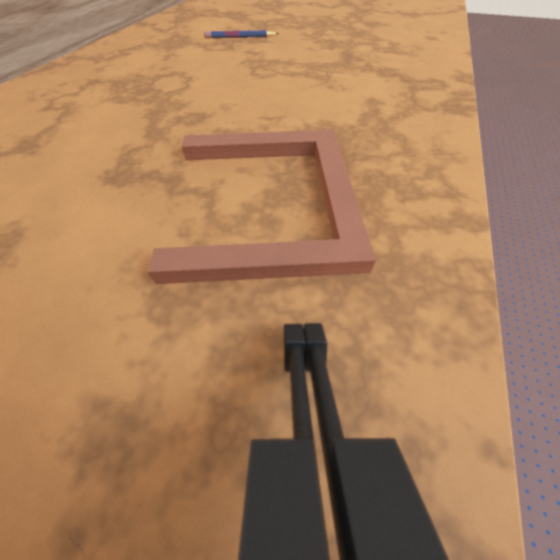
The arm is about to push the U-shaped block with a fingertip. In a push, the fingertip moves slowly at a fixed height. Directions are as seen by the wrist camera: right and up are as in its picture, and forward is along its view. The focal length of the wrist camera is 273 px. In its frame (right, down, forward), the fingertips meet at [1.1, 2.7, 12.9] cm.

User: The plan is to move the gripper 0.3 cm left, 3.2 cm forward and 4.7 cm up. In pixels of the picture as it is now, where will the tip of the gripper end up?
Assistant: [292, 246]

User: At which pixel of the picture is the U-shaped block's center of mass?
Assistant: [284, 191]

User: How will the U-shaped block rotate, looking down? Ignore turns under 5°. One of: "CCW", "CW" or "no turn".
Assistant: no turn

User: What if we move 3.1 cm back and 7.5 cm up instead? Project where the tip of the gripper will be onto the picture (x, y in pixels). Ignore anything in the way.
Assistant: [309, 147]
